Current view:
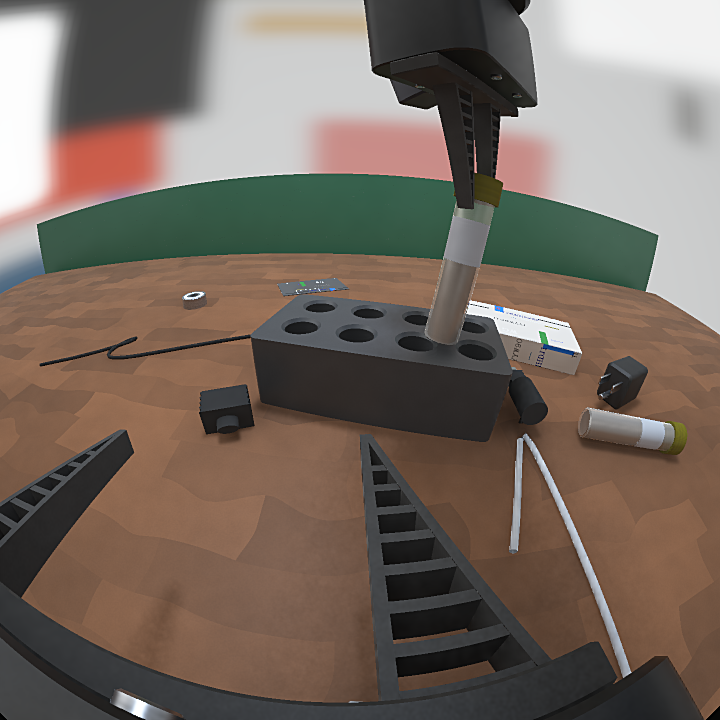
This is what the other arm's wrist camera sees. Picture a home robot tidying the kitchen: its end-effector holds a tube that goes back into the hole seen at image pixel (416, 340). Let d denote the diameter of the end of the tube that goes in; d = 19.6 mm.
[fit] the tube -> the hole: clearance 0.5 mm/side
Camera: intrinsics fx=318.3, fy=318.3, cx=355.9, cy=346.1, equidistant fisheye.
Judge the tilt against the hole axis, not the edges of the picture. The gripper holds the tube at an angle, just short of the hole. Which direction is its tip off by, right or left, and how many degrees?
Left, 7.0 degrees
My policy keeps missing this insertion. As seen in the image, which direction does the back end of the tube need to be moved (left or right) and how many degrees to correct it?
Left, 7.0 degrees
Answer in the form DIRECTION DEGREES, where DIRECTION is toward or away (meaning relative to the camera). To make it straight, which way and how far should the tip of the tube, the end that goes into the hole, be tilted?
away 4.6
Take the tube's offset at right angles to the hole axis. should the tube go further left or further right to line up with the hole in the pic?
further left
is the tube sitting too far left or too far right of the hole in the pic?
too far right
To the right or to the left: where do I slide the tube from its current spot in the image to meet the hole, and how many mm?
To the left, 13.4 mm
